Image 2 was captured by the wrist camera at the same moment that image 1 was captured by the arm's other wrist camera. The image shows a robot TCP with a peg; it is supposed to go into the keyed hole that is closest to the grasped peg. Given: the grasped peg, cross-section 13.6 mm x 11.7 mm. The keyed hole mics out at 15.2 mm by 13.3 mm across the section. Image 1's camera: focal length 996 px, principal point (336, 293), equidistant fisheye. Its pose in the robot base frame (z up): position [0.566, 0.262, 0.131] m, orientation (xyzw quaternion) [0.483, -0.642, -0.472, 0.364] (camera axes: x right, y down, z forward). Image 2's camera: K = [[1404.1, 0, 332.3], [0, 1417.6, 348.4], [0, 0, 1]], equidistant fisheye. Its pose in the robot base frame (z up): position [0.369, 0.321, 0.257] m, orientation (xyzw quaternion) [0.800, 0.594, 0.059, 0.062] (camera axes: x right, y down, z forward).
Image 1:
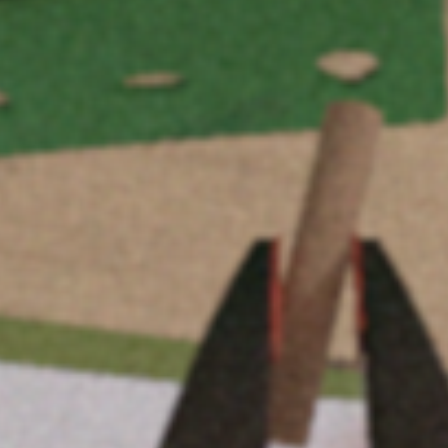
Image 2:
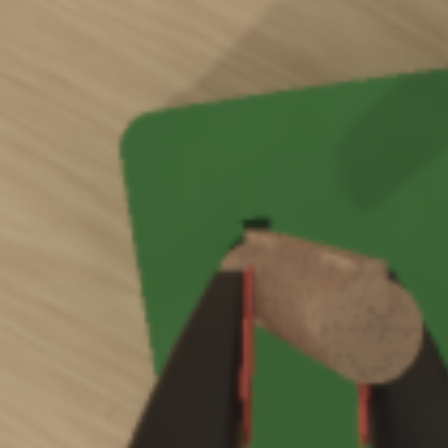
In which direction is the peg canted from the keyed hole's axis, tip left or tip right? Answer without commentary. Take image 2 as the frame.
left
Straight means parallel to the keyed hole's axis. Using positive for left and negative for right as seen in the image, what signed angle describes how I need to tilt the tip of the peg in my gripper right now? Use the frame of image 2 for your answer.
-13°
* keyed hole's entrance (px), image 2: (263, 270)
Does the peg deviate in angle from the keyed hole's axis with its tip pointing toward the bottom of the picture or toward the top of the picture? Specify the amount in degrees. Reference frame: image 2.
down, 2°
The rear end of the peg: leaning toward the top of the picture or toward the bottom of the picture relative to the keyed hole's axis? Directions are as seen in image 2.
up
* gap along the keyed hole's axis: 10.7 mm
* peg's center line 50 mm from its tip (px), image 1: (297, 353)
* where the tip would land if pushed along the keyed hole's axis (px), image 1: (353, 68)
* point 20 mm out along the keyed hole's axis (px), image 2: (259, 285)
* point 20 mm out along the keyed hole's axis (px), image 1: (349, 156)
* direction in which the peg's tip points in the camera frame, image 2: [-0.25, -0.13, 0.96]
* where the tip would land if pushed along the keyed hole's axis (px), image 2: (257, 271)
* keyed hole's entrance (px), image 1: (348, 68)
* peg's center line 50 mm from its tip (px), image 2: (334, 314)
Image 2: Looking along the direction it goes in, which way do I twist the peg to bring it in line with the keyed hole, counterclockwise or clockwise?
Twist it 8° counterclockwise.
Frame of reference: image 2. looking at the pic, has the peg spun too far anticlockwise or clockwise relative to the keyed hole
clockwise
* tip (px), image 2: (254, 279)
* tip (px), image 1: (354, 114)
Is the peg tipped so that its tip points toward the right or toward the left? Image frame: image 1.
Its tip points toward the right.
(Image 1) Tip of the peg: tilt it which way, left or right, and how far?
13° to the left
